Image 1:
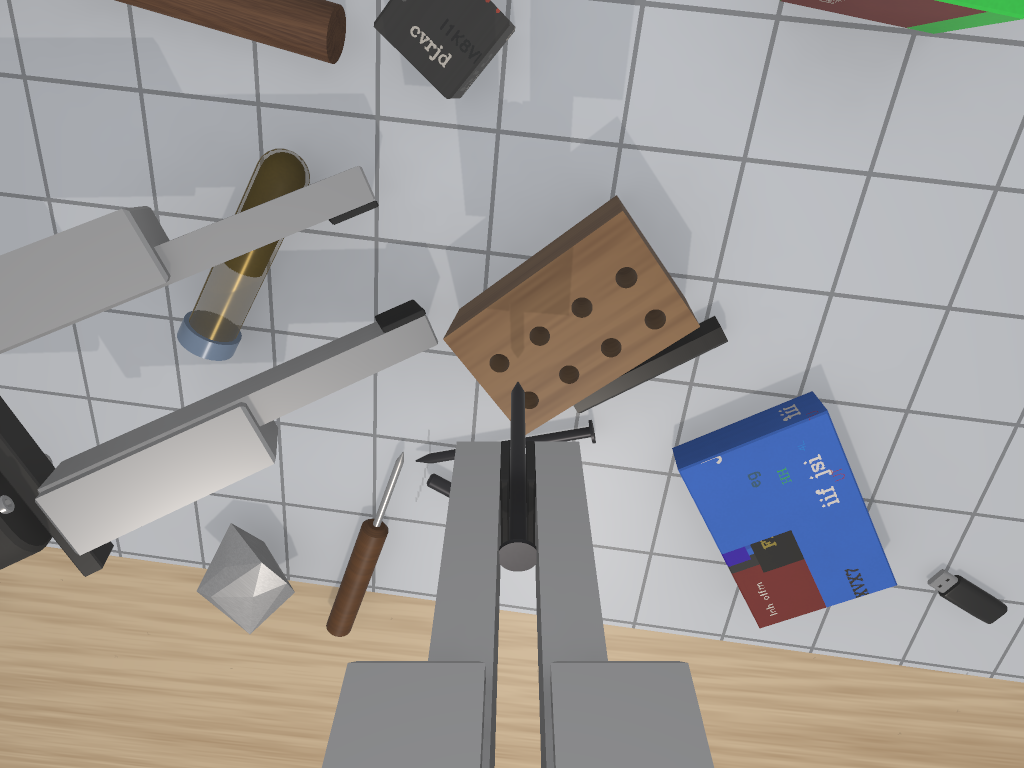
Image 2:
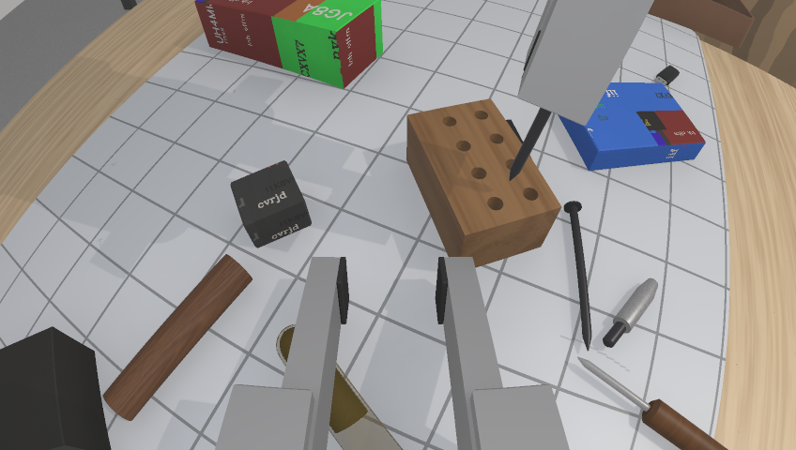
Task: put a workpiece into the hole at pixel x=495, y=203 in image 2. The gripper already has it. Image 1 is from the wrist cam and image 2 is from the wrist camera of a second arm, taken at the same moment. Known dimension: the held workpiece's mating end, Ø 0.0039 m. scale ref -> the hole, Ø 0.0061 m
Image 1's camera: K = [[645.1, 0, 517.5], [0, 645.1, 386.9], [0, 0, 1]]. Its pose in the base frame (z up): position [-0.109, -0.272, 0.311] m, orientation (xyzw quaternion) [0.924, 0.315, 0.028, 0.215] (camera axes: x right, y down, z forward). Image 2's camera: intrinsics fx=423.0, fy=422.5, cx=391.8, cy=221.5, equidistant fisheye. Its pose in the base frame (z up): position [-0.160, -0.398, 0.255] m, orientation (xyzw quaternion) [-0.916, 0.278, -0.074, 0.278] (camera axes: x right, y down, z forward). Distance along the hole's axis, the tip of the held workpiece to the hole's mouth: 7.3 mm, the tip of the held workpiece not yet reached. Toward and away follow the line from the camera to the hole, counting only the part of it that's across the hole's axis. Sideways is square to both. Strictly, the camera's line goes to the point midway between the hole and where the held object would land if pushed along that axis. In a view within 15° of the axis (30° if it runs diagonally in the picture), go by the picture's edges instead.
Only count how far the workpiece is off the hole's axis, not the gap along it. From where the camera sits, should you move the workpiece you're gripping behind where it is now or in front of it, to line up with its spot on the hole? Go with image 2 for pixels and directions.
In front

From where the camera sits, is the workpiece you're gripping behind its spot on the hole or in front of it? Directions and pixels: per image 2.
Behind

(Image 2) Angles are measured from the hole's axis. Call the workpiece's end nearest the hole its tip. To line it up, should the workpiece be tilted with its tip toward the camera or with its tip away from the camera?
Tilt it 5° with its tip away from the camera.

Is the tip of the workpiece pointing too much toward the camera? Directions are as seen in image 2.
Yes

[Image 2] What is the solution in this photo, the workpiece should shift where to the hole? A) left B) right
A

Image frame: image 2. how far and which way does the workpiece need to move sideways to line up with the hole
2.5 mm left

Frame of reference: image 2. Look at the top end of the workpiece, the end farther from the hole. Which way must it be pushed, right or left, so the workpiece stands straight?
Left

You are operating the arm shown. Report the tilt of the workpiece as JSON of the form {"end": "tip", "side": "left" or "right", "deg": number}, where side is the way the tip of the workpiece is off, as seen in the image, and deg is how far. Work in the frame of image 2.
{"end": "tip", "side": "left", "deg": 8}
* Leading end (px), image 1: (517, 382)
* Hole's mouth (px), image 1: (499, 363)
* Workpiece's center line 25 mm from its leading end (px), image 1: (517, 433)
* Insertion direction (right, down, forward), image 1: [0.08, -0.41, 0.91]
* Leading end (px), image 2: (509, 180)
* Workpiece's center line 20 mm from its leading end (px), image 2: (530, 140)
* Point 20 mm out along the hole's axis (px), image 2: (506, 167)
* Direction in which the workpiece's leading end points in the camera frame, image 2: [-0.14, 0.57, 0.81]
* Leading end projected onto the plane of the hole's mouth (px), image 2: (505, 192)
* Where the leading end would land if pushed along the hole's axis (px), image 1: (519, 372)

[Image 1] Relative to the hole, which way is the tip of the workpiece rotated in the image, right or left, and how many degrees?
Left, 6 degrees

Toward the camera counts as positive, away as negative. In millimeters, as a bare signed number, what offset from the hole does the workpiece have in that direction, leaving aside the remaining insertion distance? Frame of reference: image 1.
-1.3

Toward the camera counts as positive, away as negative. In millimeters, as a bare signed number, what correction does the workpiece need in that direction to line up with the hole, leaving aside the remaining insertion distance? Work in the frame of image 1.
1.3
